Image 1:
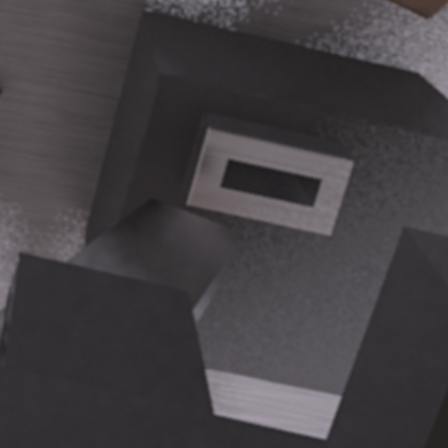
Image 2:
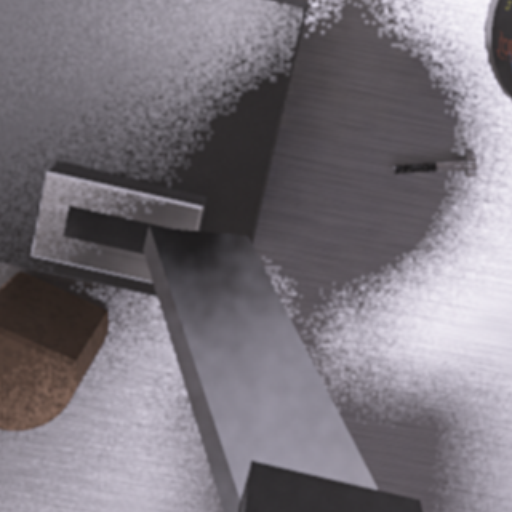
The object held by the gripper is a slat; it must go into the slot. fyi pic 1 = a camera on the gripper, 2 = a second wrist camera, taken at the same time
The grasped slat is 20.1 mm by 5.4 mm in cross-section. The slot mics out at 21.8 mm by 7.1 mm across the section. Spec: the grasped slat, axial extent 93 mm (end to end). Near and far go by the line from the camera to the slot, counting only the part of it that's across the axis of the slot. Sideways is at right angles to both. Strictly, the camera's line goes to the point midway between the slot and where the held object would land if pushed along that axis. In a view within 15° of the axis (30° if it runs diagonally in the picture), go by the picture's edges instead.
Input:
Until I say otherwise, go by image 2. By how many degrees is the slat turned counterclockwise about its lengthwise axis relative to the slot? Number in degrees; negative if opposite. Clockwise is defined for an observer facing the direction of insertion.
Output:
-1
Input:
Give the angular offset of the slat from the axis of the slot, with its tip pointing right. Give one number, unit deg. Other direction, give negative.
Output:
-19
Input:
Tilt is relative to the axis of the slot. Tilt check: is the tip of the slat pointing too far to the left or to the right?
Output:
left
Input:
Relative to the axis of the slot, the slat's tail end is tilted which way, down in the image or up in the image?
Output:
down
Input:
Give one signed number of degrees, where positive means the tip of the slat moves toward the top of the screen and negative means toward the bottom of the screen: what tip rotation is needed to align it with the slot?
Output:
-15
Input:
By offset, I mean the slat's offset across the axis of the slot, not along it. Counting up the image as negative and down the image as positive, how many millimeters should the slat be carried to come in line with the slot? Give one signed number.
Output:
+2.2 mm
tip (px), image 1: (193, 227)
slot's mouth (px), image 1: (271, 183)
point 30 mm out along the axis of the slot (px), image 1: (304, 254)
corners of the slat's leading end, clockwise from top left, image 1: (151, 197), (244, 233), (236, 258), (144, 222)
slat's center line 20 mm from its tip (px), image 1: (171, 250)
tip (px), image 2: (196, 242)
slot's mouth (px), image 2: (116, 232)
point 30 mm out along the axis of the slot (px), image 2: (80, 276)
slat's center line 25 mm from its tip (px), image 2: (226, 316)
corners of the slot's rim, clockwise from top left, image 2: (68, 204), (169, 227), (163, 258), (62, 236)
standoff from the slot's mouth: 15.6 mm
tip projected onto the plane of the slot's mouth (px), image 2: (205, 221)
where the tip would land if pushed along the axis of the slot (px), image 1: (184, 192)
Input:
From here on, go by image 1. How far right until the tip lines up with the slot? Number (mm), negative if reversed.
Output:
18.8
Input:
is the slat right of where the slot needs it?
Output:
no
